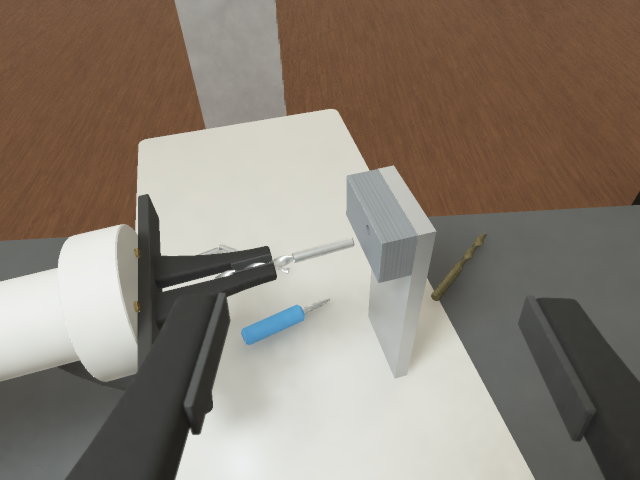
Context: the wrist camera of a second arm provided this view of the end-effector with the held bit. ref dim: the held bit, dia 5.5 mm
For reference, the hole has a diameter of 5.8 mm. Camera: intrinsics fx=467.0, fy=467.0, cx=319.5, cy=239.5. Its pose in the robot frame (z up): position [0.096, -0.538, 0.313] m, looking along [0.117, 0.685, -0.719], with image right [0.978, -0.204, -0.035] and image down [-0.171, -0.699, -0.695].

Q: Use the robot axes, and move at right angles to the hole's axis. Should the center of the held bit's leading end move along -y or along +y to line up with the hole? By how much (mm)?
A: +y, 4.9 mm
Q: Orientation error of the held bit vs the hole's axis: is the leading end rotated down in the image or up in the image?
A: Up
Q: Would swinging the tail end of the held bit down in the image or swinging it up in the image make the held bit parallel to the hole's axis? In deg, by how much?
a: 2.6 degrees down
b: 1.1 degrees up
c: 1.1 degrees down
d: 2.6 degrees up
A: d
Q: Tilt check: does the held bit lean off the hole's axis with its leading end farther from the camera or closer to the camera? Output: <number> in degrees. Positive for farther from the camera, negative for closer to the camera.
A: -1.0
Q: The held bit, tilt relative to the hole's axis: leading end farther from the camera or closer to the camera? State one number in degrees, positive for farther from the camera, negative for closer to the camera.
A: -1.0
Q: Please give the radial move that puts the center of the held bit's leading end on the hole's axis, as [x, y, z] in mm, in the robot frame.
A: [-0.3, 4.9, 0.7]
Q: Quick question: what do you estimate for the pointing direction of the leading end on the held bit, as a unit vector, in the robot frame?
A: [1.00, 0.09, 0.04]
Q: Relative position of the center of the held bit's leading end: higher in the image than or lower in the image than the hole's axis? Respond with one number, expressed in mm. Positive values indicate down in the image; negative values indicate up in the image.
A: 4.1
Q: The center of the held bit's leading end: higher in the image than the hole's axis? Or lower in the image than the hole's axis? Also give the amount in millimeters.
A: Lower, 4.1 mm
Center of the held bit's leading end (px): (353, 241)
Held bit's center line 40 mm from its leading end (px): (278, 262)
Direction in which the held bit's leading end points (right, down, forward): [0.95, -0.26, 0.15]
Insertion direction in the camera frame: [0.96, -0.22, 0.16]
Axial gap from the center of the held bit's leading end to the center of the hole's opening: 10.1 mm
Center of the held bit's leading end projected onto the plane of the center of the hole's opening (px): (371, 237)
